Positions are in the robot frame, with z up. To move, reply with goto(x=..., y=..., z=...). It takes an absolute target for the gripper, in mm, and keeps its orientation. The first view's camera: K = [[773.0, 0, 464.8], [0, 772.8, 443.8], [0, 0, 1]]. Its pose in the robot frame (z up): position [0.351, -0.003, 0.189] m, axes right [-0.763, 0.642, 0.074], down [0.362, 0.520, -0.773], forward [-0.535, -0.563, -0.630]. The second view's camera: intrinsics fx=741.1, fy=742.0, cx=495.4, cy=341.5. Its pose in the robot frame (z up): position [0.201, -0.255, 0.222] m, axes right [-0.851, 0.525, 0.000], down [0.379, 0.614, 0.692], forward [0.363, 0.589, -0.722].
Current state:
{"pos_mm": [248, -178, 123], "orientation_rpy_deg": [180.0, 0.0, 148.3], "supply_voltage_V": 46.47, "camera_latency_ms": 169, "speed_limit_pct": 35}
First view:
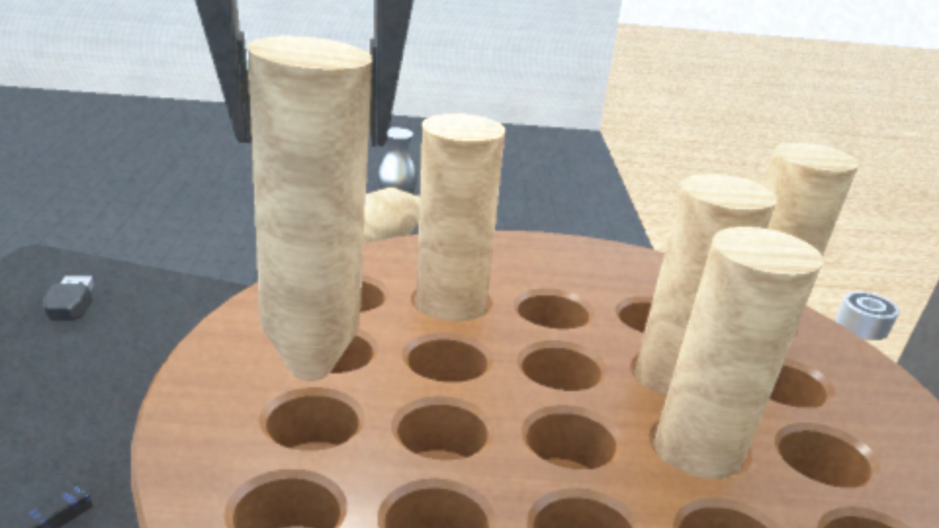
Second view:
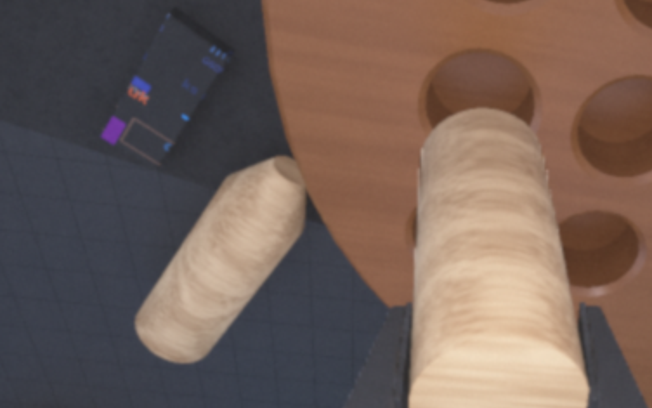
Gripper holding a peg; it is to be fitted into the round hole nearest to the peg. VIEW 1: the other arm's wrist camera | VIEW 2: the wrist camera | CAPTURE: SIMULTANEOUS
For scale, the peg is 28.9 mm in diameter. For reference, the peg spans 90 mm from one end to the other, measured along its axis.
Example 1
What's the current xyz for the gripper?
[248, -178, 123]
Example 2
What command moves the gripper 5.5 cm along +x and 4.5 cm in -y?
goto(x=303, y=-223, z=123)
